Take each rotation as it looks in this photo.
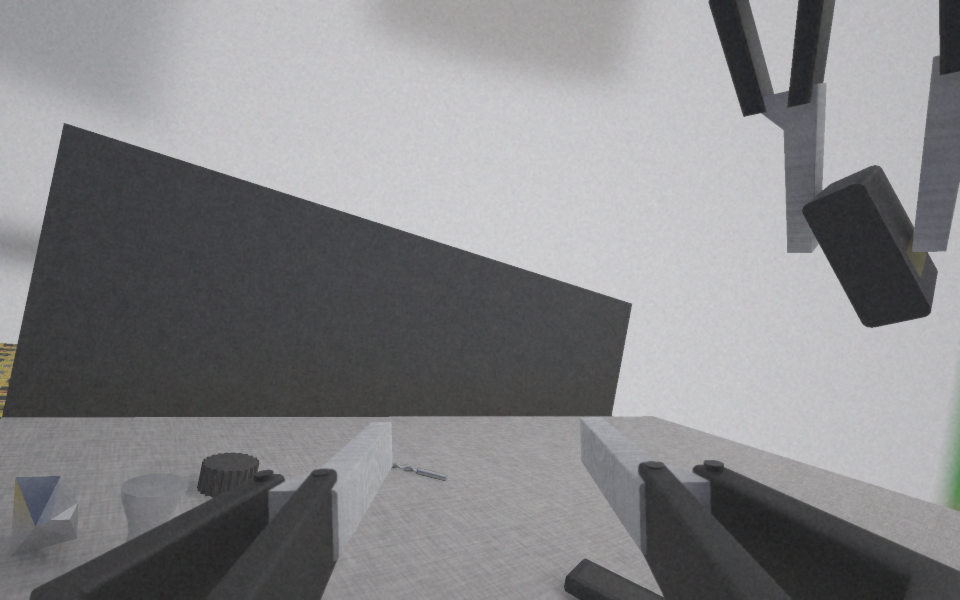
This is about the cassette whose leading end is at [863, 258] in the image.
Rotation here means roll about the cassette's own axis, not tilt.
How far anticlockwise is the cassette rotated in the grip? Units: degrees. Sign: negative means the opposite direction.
+24
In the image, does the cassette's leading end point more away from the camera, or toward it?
Toward
